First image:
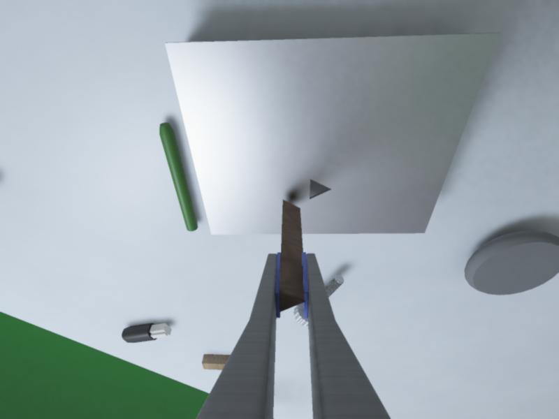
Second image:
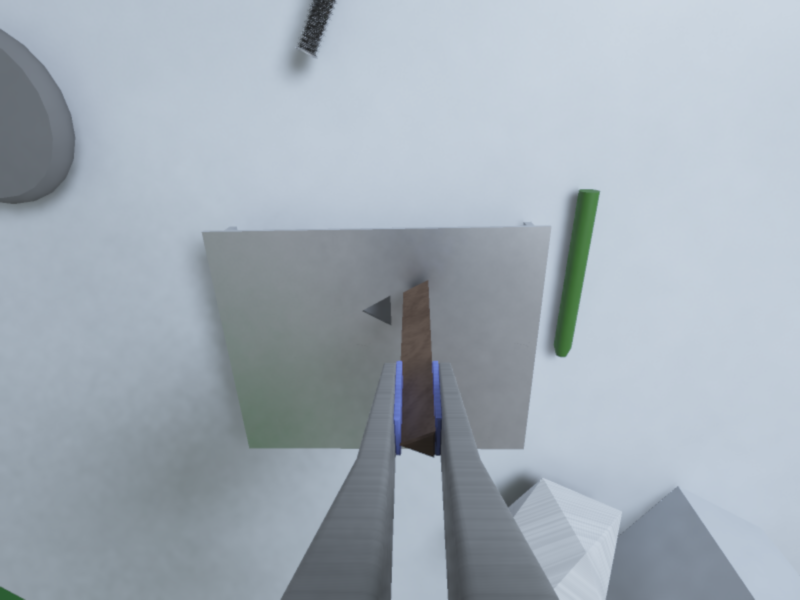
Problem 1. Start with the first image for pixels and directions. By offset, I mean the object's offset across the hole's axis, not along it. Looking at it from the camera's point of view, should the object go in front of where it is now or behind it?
front

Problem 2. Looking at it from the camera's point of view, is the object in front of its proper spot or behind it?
behind

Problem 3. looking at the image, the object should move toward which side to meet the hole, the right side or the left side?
the right side

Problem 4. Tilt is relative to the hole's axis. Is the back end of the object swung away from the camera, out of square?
No

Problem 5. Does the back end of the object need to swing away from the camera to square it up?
Yes

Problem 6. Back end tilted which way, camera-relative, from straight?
Toward the camera.
